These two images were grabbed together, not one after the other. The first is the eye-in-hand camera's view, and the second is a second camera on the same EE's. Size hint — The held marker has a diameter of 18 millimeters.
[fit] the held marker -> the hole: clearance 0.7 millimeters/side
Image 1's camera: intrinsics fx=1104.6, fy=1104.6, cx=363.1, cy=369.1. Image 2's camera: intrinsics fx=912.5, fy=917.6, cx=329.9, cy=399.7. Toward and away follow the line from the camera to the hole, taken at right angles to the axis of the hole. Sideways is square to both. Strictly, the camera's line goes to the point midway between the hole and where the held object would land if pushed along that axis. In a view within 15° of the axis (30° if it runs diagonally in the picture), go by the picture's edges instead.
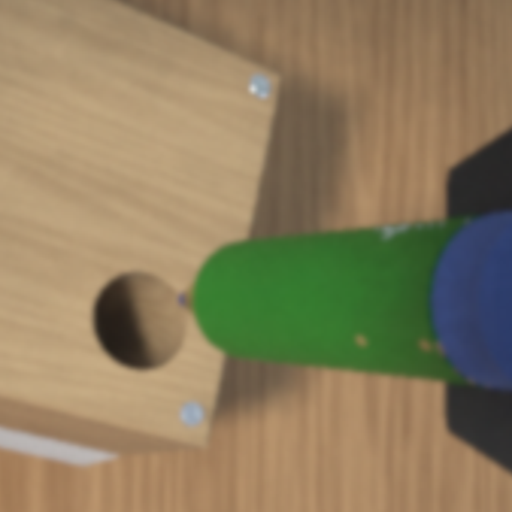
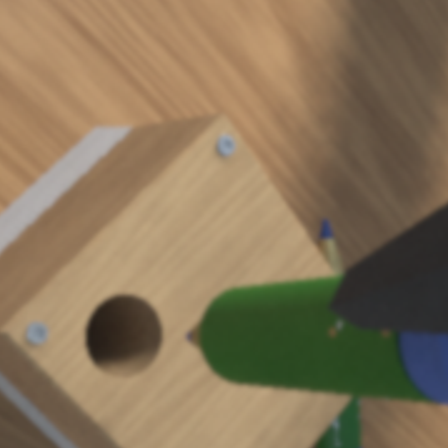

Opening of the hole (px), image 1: (140, 320)
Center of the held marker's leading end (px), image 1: (183, 299)
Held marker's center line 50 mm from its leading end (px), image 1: (325, 300)
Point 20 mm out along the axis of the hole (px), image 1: (182, 305)
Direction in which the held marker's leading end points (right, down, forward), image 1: [-0.51, -0.06, 0.86]
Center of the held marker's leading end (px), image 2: (190, 336)
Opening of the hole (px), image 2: (124, 336)
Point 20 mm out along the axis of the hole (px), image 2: (164, 346)
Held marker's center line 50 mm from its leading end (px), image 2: (308, 335)
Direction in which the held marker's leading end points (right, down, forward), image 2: [-0.51, -0.06, 0.86]
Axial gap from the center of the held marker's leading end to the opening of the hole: 27.9 mm
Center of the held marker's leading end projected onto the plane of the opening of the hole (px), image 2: (131, 323)
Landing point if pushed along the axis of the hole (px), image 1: (123, 320)
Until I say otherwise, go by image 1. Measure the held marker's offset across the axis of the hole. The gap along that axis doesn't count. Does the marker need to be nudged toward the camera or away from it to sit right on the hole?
Away from it
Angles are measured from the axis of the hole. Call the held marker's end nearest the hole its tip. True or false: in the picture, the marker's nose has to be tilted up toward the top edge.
False
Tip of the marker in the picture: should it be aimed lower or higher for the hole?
lower
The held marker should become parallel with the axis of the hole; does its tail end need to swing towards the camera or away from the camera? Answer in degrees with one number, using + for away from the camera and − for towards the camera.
5
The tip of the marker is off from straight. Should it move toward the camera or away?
toward
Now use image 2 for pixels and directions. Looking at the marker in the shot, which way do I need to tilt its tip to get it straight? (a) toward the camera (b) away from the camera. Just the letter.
a
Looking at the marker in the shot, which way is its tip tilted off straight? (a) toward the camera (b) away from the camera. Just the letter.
b
